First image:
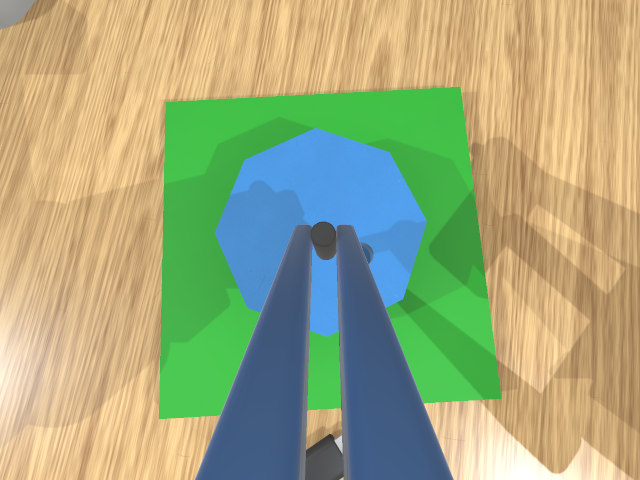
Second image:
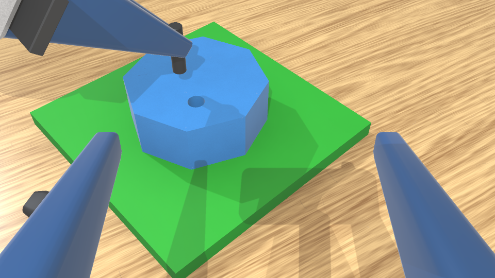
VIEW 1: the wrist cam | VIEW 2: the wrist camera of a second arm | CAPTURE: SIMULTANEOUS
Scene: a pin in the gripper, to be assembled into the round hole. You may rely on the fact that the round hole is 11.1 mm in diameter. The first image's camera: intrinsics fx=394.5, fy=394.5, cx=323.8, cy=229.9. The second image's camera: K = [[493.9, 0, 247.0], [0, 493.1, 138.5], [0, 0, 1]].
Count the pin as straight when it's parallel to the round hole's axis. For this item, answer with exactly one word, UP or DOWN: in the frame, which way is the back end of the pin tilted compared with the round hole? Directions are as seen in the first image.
UP
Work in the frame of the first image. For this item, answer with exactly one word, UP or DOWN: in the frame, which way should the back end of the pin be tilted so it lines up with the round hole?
DOWN
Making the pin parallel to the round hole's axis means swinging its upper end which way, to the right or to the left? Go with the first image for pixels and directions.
Right
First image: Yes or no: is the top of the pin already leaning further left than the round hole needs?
yes
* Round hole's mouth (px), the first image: (361, 254)
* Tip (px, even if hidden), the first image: (326, 249)
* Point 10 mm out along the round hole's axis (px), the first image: (363, 251)
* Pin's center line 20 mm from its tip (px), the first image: (324, 240)
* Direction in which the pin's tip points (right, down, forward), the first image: [0.04, 0.22, 0.98]
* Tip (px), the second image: (179, 70)
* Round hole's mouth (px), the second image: (196, 101)
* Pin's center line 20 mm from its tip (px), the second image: (176, 44)
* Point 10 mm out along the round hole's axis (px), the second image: (195, 89)
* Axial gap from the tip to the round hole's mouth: 1.51 cm
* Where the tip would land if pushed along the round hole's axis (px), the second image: (181, 88)
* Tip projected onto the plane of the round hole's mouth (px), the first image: (325, 254)
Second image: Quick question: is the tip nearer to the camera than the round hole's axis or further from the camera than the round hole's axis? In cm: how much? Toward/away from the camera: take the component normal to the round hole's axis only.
Further, 1.40 cm
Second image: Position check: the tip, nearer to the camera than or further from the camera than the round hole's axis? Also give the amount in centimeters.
Further, 1.40 cm
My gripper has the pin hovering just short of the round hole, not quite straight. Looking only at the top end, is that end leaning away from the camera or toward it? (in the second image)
Away from the camera.
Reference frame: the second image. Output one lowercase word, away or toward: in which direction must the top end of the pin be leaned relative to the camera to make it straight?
toward
